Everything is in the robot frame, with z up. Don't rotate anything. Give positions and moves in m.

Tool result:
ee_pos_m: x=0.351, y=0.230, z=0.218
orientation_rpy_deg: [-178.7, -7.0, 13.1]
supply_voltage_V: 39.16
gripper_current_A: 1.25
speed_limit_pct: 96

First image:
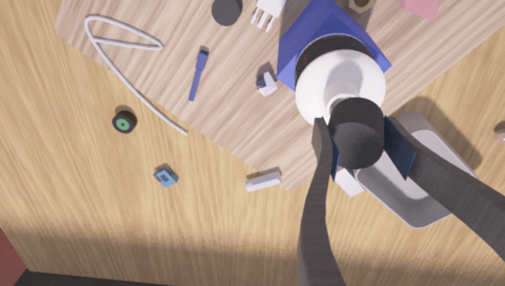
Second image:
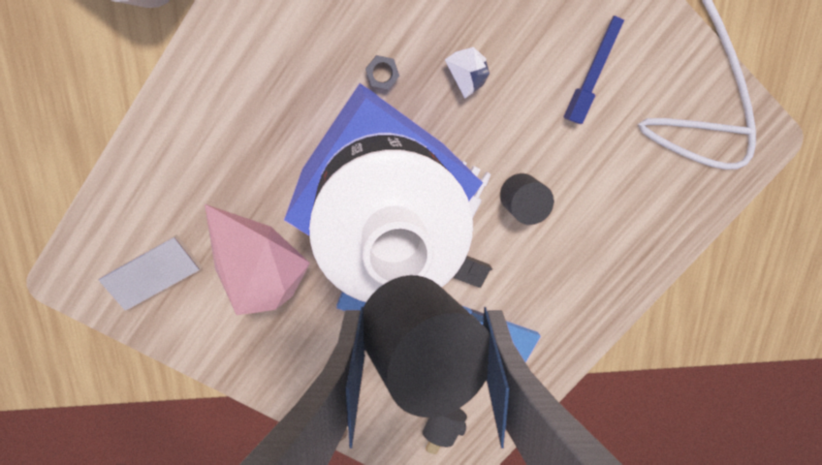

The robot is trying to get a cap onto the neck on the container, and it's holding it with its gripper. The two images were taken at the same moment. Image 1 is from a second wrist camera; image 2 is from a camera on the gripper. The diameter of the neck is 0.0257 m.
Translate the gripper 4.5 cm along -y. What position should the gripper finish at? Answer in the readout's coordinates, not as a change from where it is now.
x=0.351, y=0.185, z=0.218
